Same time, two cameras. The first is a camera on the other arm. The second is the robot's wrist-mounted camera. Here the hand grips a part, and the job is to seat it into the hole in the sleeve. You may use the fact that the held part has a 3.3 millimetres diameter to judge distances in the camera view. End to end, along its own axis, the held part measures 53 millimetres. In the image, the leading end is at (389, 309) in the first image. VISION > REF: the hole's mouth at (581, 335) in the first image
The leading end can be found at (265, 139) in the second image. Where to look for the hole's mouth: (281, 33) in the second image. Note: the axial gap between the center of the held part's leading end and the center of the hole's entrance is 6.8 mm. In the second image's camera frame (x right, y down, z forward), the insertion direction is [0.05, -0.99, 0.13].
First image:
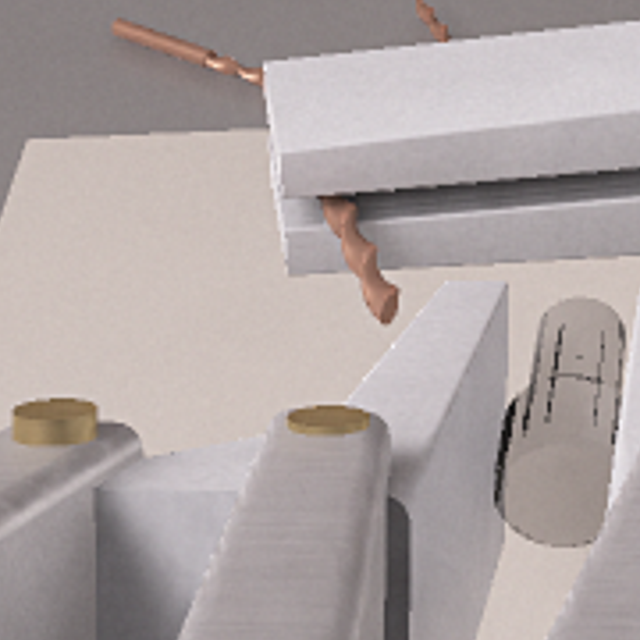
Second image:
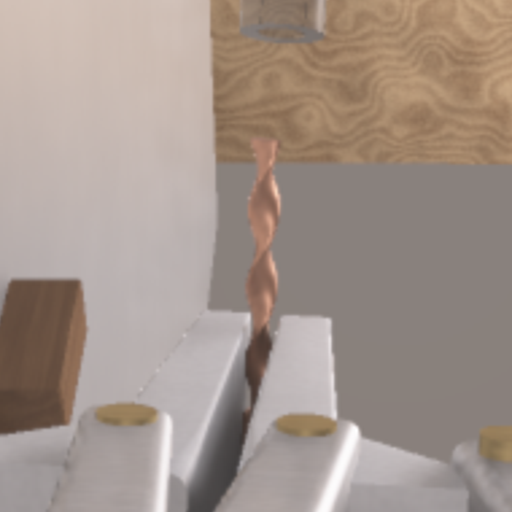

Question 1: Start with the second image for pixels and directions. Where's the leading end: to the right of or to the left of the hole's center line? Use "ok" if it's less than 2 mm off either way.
ok

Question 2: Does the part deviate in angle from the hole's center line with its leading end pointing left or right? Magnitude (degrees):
left, 2 degrees

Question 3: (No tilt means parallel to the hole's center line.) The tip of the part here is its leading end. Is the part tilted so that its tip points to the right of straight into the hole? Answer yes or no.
no

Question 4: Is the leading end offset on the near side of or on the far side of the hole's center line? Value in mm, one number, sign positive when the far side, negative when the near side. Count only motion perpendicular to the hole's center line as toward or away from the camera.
18

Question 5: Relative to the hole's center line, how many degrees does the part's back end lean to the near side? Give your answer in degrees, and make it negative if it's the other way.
-22
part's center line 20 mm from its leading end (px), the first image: (340, 210)
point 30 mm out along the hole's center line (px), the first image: (600, 180)
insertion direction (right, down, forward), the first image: [0.02, 0.44, -0.90]
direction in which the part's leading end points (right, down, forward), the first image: [0.39, 0.43, -0.81]
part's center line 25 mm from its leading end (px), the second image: (258, 373)
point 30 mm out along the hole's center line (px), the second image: (260, 367)
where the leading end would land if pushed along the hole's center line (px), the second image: (270, 72)
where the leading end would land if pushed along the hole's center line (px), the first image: (378, 349)

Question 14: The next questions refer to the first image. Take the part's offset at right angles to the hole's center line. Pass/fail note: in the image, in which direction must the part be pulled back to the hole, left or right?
Right

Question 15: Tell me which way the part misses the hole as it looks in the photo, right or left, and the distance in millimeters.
Left, 17 millimeters
